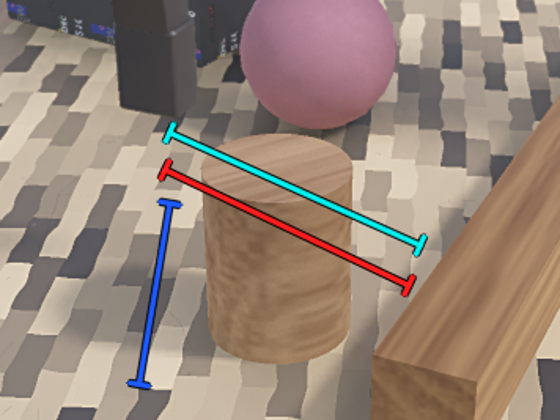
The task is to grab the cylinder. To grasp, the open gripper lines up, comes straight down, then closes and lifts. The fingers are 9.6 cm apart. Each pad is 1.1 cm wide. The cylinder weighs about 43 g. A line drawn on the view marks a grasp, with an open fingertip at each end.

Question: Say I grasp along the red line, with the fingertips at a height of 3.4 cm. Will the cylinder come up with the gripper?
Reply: Yes.
